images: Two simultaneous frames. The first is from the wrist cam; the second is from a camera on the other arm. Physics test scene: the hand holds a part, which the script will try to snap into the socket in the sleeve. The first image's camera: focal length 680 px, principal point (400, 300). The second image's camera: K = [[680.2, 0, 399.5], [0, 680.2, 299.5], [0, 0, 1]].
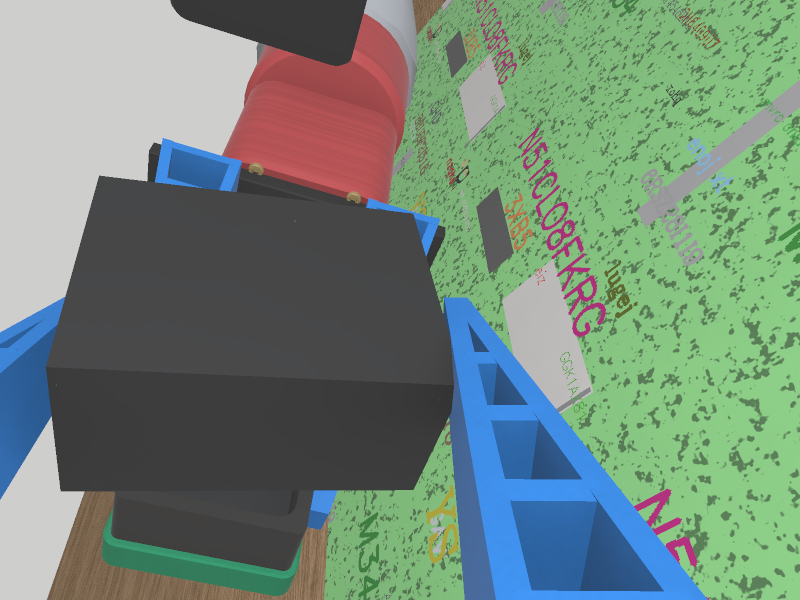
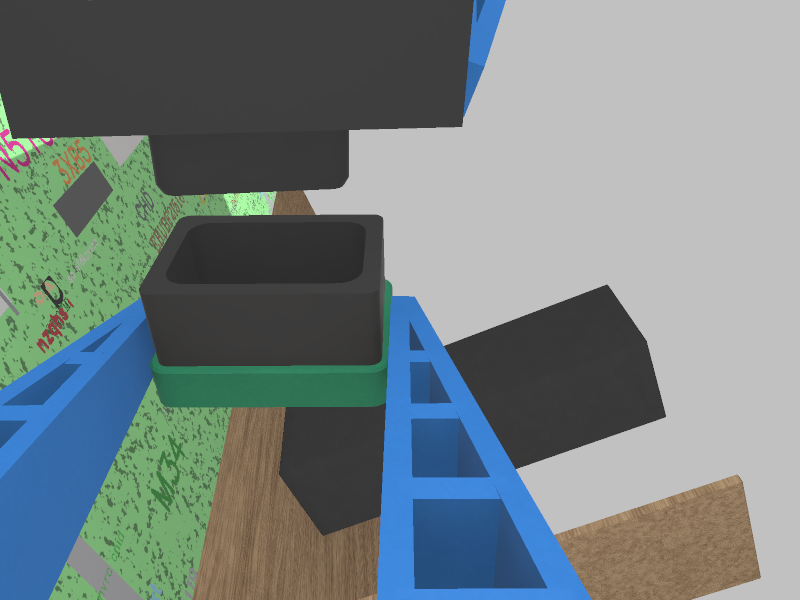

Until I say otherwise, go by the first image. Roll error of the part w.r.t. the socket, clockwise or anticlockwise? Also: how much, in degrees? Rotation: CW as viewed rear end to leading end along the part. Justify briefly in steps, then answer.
Across its leading end, its midline runs from (167, 431) to (311, 434)
Matched to the socket, that would run from (170, 418) to (311, 446)
So it's rolled about 12° anticlockwise
So: Anticlockwise, 12 degrees

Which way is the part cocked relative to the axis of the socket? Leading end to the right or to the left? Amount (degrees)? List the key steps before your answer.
Leading end at (241, 432)
30 mm back along its center line: (259, 330)
If it were straight, that would be at (269, 326)
The difference has a component of 8.7 px to the left
At about 5.72 px/mm, that's 8.7 / 5.72 = 1.5 mm
Its rear end leans asin(1.5 / 30) = 3° that way, so its leading end points to the right
So: Right, 3 degrees

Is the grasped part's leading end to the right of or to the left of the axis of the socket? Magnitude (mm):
Right, 1.5 mm

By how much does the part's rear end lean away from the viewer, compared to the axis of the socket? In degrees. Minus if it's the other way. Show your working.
If it were straight, the part would be seen about 39° from end-on
It's seen about 37° from end-on
Its rear end leans 39 - 37 = 2° toward the viewer, so its leading end points away from the viewer
So: -2

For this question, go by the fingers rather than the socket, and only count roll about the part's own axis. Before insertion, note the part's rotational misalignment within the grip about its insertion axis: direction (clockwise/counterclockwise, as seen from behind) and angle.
Counterclockwise, 10°

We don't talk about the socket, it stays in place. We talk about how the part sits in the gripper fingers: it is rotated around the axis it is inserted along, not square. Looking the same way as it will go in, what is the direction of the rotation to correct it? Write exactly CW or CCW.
CW

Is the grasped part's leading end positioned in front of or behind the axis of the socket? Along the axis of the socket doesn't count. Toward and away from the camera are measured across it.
In front

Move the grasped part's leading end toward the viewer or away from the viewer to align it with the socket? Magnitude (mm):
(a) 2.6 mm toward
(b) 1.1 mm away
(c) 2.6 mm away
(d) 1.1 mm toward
c

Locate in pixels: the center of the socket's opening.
(226, 462)

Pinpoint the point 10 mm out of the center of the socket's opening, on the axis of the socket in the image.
(233, 433)

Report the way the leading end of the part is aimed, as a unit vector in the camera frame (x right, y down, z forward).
[-0.25, 0.73, 0.64]

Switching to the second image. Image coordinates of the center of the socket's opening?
(270, 250)

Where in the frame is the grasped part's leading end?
(254, 172)

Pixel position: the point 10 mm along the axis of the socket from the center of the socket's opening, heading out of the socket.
(263, 200)

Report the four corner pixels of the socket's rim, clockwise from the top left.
(192, 223), (367, 221), (361, 283), (159, 284)

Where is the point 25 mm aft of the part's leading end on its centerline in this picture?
(242, 15)

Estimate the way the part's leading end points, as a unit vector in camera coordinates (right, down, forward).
[-0.04, 0.85, 0.53]

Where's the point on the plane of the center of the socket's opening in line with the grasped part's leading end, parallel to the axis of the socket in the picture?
(264, 243)

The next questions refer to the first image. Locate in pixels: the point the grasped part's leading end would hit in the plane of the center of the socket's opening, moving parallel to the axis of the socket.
(231, 473)

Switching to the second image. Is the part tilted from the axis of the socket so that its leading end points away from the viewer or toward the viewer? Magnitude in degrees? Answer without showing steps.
Toward, 2 degrees

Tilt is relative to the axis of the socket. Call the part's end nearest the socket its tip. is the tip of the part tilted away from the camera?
no
